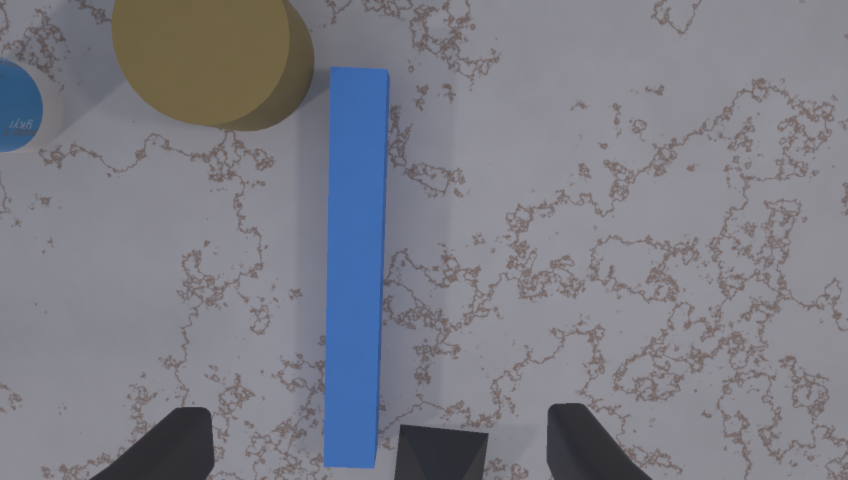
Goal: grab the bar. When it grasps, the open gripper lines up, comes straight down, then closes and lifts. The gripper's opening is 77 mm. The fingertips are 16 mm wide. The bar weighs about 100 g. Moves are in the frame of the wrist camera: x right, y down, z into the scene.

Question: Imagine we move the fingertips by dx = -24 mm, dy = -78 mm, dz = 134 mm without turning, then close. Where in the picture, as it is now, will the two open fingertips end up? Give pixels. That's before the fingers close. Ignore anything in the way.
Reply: (269, 173) and (432, 171)

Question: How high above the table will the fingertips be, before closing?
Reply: 14 mm

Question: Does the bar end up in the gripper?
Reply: Yes.

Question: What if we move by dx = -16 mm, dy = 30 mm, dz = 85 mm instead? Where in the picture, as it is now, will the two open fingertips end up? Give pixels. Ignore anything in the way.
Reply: (256, 438) and (457, 435)

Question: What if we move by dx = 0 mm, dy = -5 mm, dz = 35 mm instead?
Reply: (258, 380) and (520, 378)
